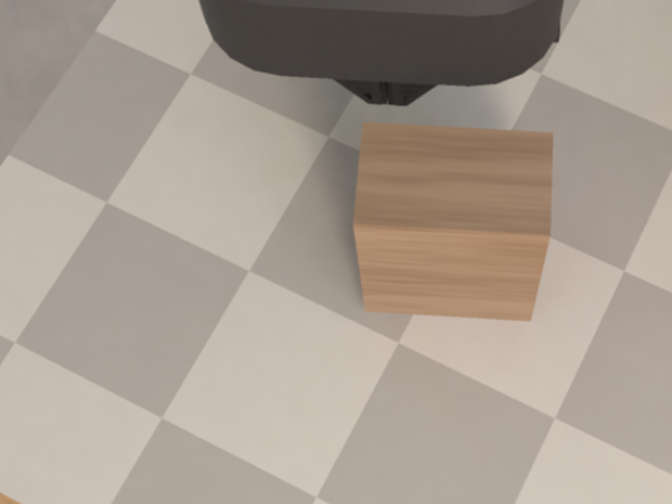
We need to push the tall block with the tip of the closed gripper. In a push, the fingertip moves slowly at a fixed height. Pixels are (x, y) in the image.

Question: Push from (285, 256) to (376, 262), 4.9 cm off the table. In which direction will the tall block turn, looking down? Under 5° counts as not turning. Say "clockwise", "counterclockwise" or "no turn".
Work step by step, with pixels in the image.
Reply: In the image, it goes mostly right.
The center of mass is at (452, 228). Projected to the push's height, it's at (452, 217).
The push's line passes below the center of mass.
Pushing right, below the center of mass, turns it counterclockwise.
Answer: counterclockwise
